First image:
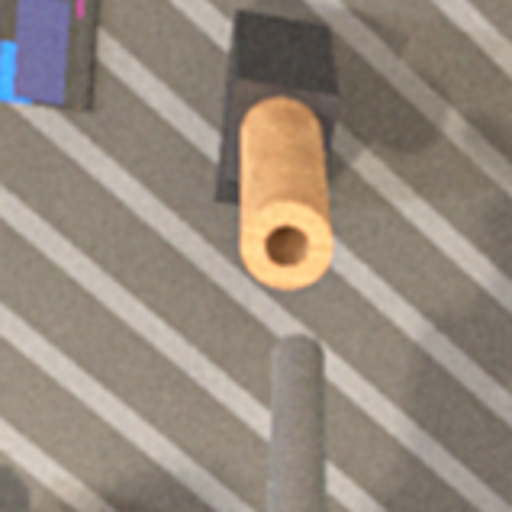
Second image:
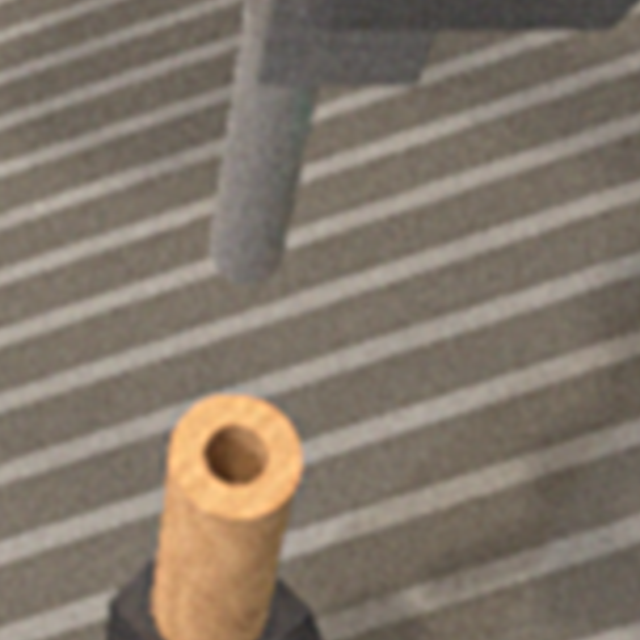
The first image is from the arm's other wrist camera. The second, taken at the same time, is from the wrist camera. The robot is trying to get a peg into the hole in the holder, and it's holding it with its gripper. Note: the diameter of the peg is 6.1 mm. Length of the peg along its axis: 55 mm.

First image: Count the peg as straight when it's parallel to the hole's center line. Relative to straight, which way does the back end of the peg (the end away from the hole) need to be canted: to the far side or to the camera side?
Camera side
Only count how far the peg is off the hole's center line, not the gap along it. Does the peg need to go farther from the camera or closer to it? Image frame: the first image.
Farther from the camera, by 2.5 mm.
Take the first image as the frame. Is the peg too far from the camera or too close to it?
Too close to the camera, by 2.5 mm.
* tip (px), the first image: [298, 356]
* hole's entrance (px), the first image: [287, 246]
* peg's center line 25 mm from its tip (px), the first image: [297, 480]
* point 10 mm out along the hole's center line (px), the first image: [288, 279]
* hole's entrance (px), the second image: [235, 455]
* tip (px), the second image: [246, 249]
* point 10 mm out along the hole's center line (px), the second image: [243, 408]
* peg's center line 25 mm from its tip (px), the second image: [276, 91]
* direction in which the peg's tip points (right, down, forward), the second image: [-0.01, 0.60, 0.80]
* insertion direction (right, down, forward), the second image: [0.00, 0.64, 0.77]
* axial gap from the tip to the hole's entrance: 35.1 mm
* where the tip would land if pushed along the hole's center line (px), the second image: [217, 434]
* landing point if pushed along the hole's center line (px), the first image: [291, 228]
